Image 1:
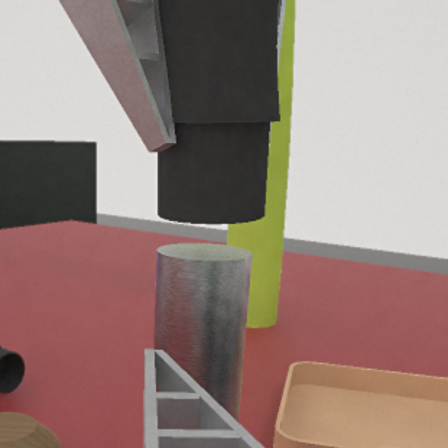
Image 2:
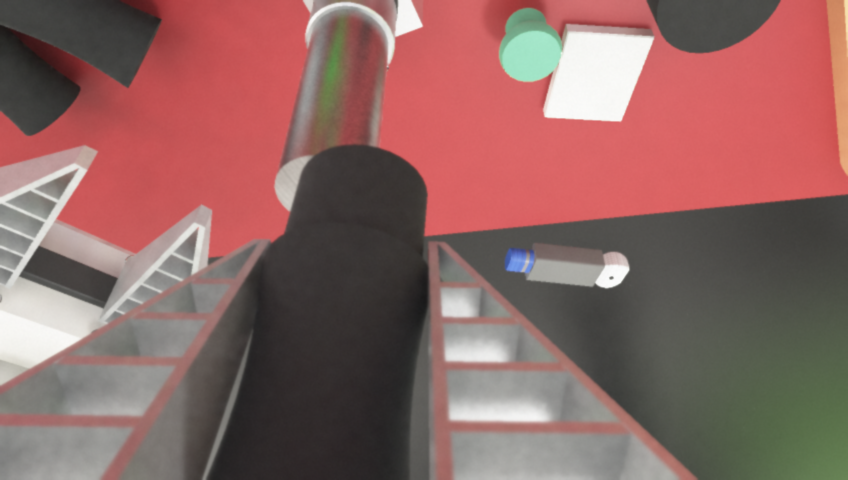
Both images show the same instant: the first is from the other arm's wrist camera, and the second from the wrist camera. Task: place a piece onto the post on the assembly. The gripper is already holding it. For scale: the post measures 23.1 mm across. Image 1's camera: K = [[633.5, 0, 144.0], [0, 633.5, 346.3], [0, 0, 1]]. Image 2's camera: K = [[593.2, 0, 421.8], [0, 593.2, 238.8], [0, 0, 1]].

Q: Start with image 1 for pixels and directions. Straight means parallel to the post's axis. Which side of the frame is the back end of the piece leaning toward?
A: Left
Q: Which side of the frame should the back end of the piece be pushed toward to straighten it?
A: Right
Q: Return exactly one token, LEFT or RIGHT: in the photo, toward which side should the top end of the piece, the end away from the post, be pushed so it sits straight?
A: RIGHT
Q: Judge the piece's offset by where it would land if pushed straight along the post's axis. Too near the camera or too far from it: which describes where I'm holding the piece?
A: Too far from it.
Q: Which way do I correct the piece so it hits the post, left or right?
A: left
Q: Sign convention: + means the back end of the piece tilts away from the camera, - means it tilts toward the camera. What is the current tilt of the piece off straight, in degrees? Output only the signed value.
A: -2
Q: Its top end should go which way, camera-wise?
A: Away from the camera.
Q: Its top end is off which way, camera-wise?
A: Toward the camera.
